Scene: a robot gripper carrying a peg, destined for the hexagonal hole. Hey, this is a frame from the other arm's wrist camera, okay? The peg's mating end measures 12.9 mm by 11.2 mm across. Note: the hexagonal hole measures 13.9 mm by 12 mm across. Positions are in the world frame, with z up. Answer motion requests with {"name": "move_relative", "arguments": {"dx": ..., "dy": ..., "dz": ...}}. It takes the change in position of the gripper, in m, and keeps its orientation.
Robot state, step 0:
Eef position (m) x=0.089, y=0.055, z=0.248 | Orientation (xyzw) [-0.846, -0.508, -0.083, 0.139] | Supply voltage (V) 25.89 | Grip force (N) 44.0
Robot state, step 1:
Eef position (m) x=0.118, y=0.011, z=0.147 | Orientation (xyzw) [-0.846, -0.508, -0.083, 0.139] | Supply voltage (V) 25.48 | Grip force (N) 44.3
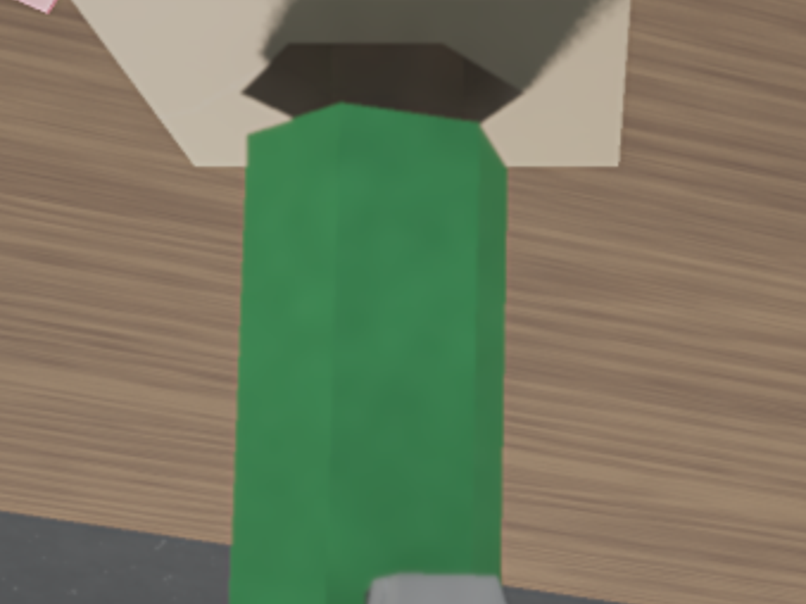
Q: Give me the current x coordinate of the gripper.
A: 0.118
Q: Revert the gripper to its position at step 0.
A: {"name": "move_relative", "arguments": {"dx": -0.029, "dy": 0.044, "dz": 0.101}}
